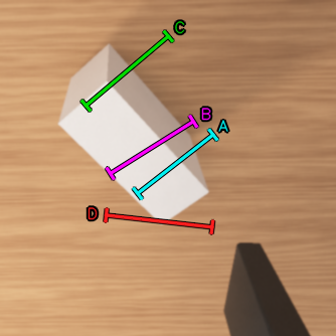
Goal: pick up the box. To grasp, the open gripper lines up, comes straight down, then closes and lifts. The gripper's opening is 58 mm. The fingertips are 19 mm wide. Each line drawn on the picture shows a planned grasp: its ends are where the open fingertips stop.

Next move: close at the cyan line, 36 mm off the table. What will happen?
It's held firmly, and lifts cleanly.
